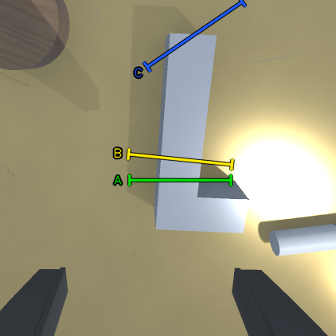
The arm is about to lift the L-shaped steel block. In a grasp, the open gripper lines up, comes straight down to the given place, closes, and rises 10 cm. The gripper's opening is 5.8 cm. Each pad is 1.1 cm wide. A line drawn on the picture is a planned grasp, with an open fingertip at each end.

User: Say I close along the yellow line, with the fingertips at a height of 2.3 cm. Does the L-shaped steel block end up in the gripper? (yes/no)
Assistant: yes
